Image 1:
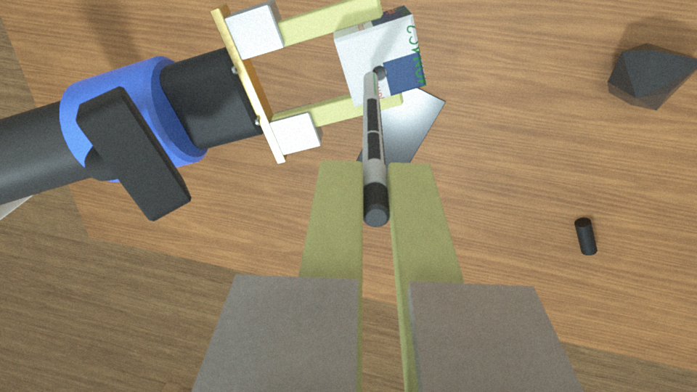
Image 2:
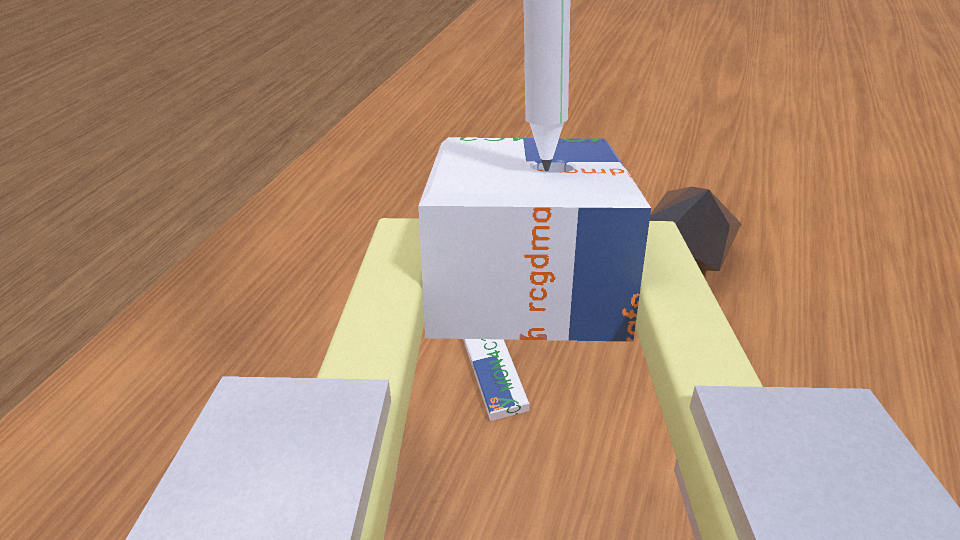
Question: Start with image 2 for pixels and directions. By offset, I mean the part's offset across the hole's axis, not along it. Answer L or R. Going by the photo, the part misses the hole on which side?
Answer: L

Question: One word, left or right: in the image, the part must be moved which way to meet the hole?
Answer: right

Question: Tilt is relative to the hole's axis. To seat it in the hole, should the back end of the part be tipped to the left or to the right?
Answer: right

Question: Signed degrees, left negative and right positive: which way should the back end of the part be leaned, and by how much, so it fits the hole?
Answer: +3°

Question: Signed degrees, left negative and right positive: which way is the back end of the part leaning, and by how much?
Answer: -3°

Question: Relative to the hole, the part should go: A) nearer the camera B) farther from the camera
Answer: B

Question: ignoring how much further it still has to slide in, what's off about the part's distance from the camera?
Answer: it's too close

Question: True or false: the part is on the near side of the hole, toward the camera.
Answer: True

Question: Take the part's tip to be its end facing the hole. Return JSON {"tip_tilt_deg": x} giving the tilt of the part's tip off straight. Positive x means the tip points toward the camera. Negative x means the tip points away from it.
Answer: {"tip_tilt_deg": -4}
